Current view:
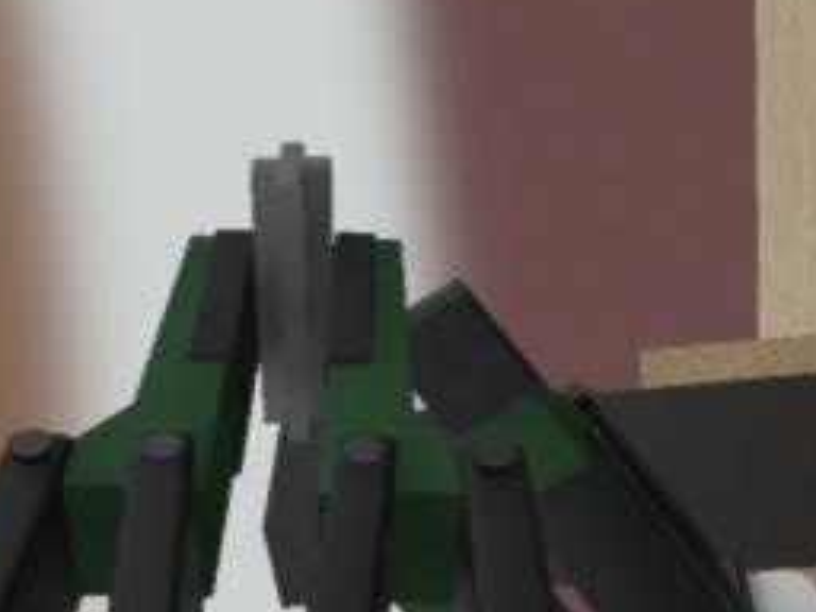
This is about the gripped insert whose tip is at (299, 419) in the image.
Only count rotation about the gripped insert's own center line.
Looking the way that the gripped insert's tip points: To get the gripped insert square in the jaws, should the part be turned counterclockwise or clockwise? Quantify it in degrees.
3° clockwise
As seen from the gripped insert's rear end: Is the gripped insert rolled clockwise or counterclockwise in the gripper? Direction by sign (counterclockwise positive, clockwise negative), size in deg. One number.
3
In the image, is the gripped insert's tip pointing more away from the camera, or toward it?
away
